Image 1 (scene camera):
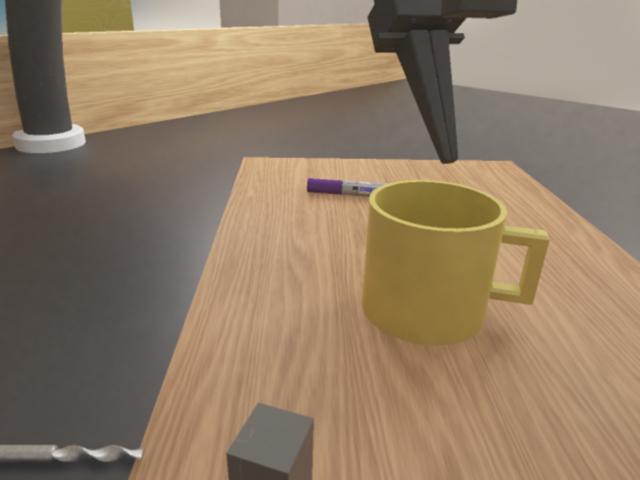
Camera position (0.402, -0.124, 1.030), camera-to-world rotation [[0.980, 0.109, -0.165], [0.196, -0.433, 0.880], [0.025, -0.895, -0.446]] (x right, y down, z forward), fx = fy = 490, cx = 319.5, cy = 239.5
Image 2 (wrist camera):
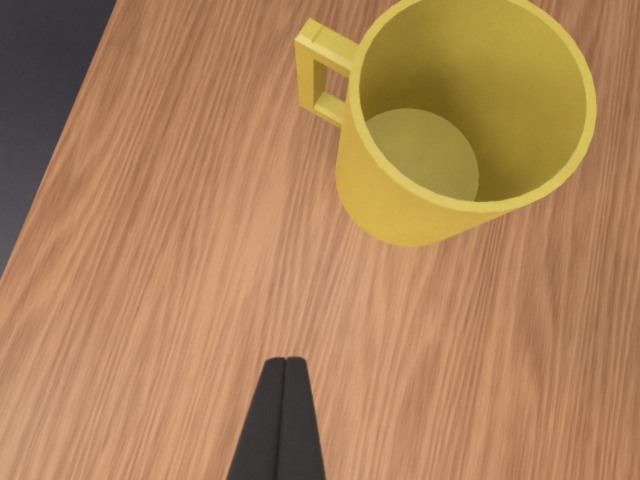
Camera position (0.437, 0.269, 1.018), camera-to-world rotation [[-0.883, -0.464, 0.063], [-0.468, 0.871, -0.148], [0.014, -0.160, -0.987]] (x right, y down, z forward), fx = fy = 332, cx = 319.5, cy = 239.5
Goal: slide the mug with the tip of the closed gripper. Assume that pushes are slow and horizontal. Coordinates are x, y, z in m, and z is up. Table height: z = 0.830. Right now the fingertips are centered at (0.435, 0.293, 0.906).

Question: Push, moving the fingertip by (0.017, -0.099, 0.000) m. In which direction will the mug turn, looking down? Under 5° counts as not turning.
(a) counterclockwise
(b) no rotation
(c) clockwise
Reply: c

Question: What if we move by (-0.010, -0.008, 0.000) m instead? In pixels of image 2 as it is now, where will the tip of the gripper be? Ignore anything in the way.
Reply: (324, 356)

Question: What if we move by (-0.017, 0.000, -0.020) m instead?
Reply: (331, 376)

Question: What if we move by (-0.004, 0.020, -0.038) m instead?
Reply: (280, 393)

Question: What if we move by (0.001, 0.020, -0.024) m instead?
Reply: (265, 397)

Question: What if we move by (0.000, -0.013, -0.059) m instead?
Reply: (309, 315)

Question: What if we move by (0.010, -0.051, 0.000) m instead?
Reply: (332, 214)

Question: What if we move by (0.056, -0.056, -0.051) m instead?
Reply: (251, 188)

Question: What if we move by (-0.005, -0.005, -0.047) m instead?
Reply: (308, 338)
